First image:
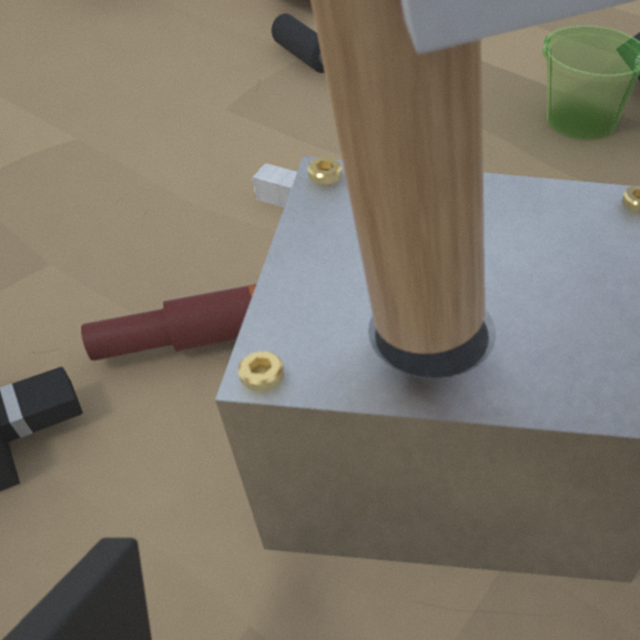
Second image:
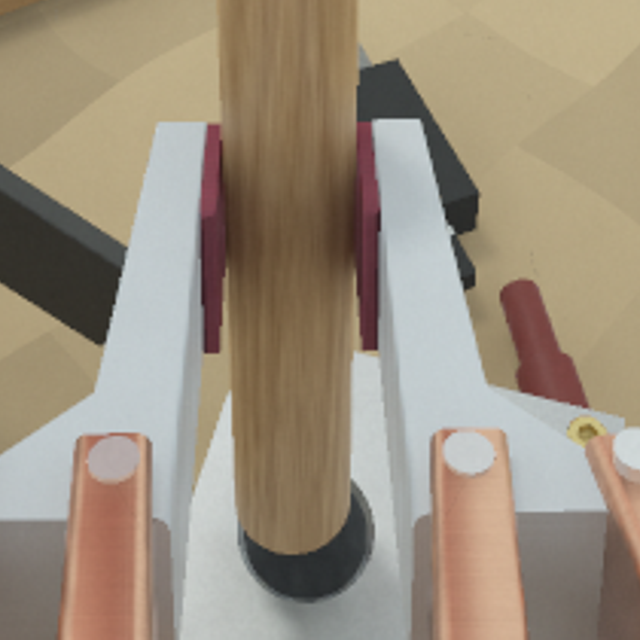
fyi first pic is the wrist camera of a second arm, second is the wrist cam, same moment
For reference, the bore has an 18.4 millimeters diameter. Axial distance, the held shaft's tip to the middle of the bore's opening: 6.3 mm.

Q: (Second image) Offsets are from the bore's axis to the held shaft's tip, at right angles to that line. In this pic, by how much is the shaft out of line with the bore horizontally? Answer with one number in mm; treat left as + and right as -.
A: +2.0 mm
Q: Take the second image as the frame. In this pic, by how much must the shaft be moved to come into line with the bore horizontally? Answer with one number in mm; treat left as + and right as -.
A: -2.0 mm
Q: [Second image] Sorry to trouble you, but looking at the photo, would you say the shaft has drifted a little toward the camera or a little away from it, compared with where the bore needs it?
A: away
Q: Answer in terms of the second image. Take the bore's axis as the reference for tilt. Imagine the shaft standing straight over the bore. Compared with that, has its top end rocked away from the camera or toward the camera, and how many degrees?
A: Away from the camera, 6 degrees.
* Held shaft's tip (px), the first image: (429, 311)
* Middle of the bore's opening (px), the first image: (432, 330)
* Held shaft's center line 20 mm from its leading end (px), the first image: (417, 201)
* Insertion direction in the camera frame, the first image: [-0.06, 0.62, 0.78]
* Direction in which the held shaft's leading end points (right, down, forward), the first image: [0.05, 0.61, 0.79]
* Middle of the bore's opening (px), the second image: (306, 529)
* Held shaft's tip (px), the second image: (292, 497)
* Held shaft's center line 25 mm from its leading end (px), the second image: (291, 375)
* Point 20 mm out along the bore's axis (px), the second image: (306, 449)
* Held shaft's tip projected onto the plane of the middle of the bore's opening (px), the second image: (292, 521)
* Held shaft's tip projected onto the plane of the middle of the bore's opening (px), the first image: (427, 339)
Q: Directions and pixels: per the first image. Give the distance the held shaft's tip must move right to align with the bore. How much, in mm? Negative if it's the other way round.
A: +0.7
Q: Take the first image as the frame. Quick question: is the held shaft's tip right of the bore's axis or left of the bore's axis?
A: Left
